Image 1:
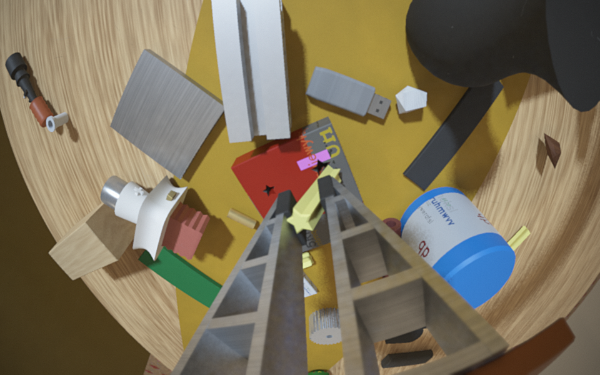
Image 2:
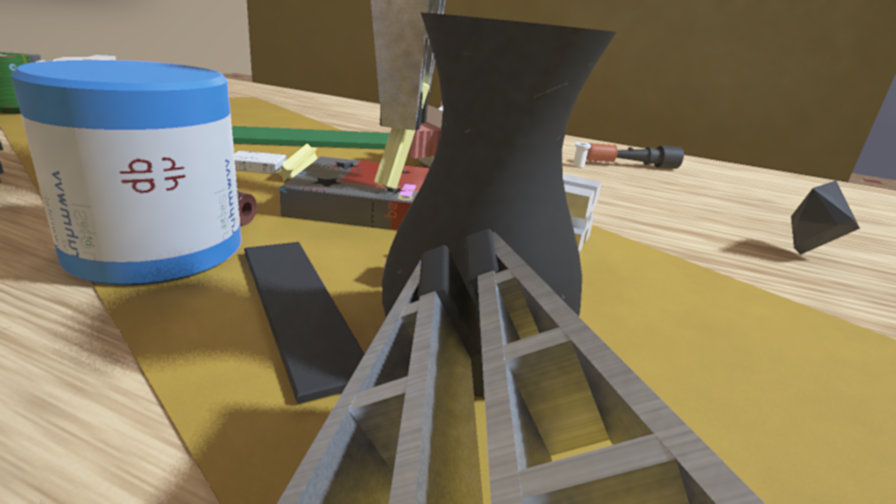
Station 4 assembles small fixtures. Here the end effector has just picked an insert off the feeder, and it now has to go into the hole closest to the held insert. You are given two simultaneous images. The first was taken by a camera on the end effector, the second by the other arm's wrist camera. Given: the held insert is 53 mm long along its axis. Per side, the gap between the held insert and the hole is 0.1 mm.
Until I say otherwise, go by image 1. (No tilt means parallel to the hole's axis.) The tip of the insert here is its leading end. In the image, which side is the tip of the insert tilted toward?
Right

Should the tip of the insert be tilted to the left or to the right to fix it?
The tip should be tilted to the left.

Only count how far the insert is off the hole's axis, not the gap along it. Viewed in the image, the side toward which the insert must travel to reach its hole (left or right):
Left

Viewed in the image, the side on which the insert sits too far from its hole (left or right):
Right

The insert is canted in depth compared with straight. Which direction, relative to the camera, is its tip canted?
Away from the camera

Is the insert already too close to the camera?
No

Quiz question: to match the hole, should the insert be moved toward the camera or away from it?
Toward it
